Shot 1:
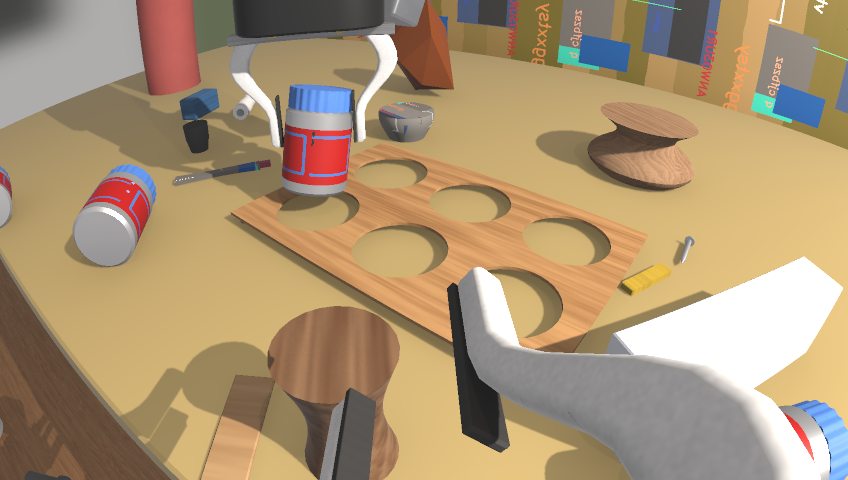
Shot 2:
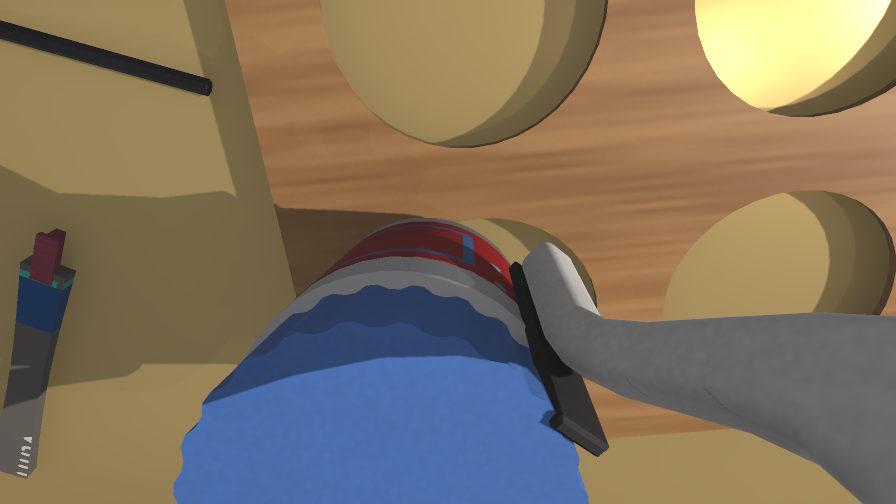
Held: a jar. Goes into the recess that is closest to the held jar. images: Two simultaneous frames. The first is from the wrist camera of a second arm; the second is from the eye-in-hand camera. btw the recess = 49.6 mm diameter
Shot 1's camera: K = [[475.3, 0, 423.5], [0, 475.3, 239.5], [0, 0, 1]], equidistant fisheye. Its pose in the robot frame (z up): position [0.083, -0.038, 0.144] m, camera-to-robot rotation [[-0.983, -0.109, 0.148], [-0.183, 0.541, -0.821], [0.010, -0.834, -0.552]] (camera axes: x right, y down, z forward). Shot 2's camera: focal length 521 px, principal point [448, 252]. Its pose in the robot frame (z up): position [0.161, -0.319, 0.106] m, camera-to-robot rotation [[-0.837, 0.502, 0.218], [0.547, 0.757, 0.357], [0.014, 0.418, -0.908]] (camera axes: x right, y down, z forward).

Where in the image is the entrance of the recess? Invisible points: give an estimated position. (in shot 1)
[317, 208]
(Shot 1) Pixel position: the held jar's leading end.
[313, 187]
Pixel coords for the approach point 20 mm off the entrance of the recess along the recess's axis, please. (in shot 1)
[314, 177]
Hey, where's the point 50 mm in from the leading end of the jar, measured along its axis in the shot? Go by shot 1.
[320, 105]
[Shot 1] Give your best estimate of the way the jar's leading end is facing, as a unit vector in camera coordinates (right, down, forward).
[-0.14, 0.92, 0.37]
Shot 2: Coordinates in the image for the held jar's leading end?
[427, 312]
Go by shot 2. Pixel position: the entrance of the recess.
[485, 322]
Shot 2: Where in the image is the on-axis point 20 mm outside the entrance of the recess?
[493, 380]
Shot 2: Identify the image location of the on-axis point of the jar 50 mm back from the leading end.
[394, 452]
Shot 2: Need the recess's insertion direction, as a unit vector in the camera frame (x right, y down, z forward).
[-0.01, -0.42, 0.91]
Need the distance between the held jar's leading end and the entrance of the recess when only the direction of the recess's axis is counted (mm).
6.7 mm
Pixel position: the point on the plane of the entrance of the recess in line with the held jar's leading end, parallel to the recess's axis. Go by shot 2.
[427, 296]
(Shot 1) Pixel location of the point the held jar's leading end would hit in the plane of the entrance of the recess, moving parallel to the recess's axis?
[314, 197]
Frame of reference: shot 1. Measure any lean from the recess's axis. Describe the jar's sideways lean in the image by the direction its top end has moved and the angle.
Right, 10°
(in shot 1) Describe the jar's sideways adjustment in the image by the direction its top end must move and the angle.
Left, 10°
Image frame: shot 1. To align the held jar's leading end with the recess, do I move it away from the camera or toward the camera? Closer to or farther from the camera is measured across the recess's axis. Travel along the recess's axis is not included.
toward
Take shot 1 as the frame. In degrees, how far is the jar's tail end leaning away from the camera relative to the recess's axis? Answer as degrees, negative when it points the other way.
9
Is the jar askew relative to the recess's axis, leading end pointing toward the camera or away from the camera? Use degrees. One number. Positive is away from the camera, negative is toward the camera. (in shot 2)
14
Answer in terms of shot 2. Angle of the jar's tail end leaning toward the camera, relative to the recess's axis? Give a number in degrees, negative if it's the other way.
14
